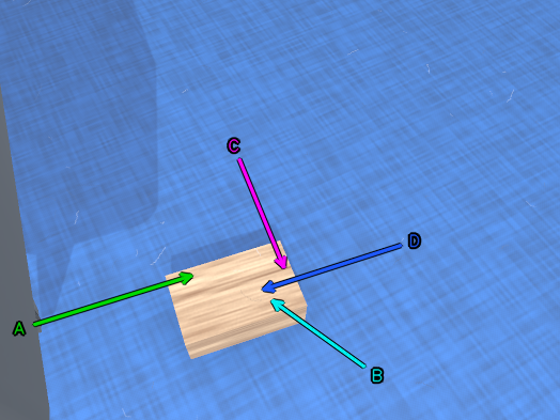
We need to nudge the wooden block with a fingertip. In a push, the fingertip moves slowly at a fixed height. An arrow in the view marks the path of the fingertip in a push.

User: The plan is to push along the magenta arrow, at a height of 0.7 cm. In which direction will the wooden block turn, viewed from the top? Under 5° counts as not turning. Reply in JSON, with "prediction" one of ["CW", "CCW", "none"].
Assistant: {"prediction": "CW"}
